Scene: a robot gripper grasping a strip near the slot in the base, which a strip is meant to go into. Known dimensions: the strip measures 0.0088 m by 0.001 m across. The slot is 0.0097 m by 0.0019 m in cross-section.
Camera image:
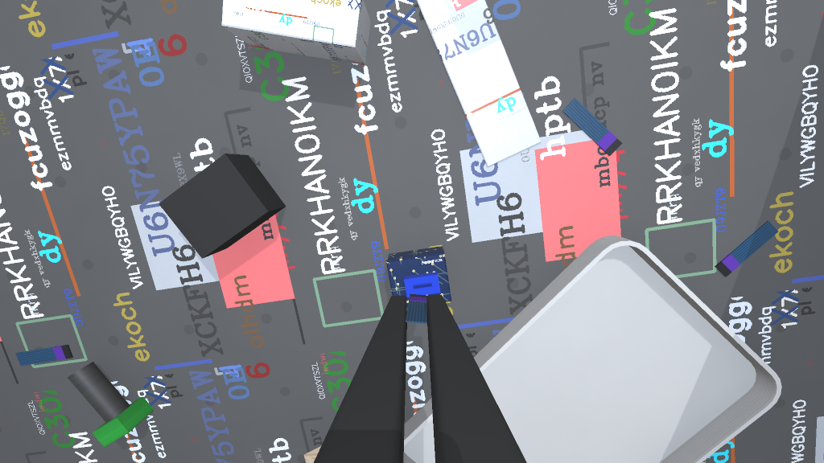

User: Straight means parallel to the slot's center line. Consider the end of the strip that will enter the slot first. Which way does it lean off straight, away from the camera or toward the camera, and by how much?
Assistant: Away from the camera, 3°

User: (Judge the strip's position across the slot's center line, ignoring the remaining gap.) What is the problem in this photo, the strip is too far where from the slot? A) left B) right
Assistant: A

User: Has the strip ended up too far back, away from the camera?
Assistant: Yes

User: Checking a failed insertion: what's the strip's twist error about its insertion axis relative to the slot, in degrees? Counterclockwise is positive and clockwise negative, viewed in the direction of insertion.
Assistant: -13°

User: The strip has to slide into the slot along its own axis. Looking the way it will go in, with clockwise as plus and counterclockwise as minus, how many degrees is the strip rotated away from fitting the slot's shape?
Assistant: +13°

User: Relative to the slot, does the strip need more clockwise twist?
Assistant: No.
